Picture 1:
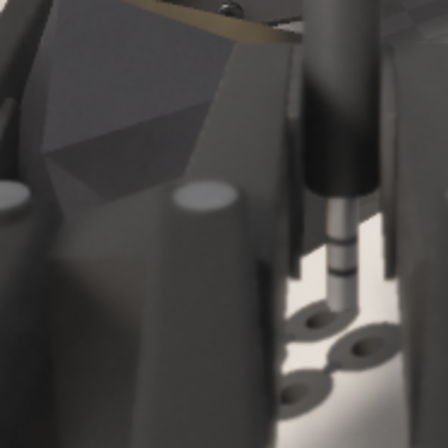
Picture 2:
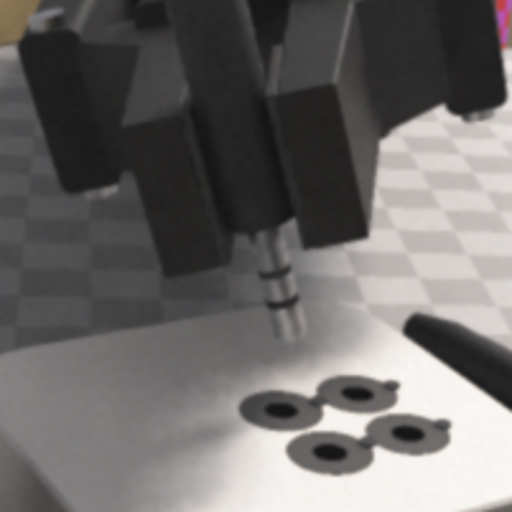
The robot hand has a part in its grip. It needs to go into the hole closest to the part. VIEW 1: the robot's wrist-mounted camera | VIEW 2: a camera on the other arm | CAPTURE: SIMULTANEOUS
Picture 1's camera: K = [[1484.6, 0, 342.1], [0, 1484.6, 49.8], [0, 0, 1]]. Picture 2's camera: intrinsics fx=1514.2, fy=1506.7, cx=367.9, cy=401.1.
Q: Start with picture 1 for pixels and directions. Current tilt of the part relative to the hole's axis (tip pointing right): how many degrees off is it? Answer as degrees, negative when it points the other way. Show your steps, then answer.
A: Tip at (342, 305)
30 mm back along its center line: (342, 32)
If it were straight, that would be at (251, 46)
The difference has a component of 90.5 px right
At about 10.3 px/mm, that's 90.5 / 10.3 = 8.8 mm
Its back end leans asin(8.8 / 30) = 17° that way, so its tip points left
Final answer: -17
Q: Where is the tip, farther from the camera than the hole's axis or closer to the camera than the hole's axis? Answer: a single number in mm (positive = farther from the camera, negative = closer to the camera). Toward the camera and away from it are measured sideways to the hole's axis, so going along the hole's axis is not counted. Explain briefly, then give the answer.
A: Picture 1: tip at (342, 305), hole at (367, 346)
Picture 2: tip at (291, 337), hole at (281, 411)
Let g be the gap along the axis, d the offset away from picture 1's camera, and s the offset to the right in picture 1
s ≈ -1.0 mm
In picture 1 it looks 4.8 mm out along the axis: 0.86 g + 0.5 d = 4.8
In picture 2 it looks 8.1 mm out along the axis: 0.88 g - 0.47 d - 0.08 s = 8.1
Solving: g = 7.4 mm, d = -3.2 mm
Final answer: -3.2
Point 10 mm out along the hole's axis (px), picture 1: (339, 267)
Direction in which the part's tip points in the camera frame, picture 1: [0.00, 0.94, 0.34]
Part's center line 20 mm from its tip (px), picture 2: (247, 164)
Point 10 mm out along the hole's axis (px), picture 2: (288, 328)
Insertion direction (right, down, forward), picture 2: [-0.10, 0.88, 0.46]
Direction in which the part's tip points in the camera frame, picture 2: [0.20, 0.86, 0.47]
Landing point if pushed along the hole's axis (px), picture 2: (286, 397)
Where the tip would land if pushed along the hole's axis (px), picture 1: (363, 364)
